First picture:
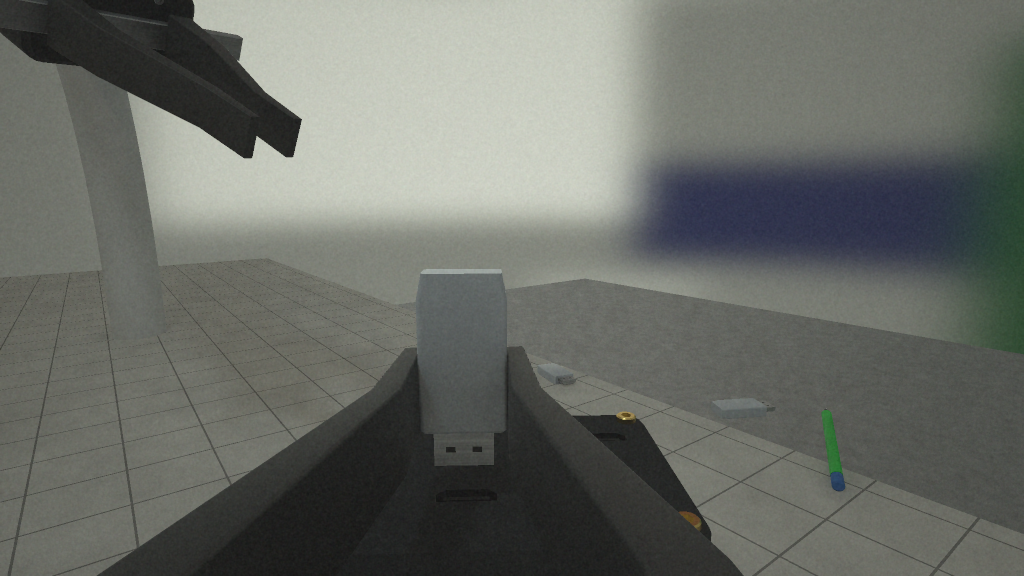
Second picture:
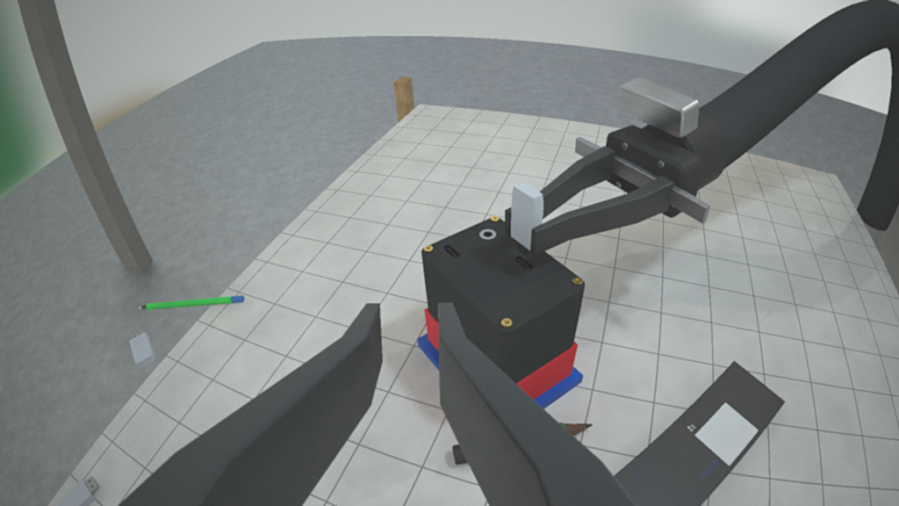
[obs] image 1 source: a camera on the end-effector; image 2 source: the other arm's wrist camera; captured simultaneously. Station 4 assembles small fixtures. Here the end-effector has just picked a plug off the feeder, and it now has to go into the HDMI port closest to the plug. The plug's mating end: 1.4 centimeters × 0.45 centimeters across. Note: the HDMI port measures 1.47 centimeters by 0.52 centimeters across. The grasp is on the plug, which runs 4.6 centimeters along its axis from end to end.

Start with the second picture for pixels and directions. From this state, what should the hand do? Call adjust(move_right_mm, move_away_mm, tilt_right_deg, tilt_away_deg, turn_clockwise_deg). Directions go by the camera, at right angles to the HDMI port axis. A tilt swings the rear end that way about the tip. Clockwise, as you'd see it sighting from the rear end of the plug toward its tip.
adjust(-0.1, 0.1, 0, 0, 0)
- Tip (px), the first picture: (464, 461)
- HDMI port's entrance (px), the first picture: (466, 495)
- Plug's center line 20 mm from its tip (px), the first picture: (463, 382)
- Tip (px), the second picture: (524, 252)
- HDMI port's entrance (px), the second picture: (523, 262)
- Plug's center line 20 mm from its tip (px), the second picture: (526, 226)
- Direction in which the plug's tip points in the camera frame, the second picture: [0.06, 0.78, 0.63]
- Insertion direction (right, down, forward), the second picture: [0.05, 0.77, 0.63]
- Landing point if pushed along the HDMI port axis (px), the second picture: (524, 262)
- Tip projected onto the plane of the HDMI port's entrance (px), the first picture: (465, 495)
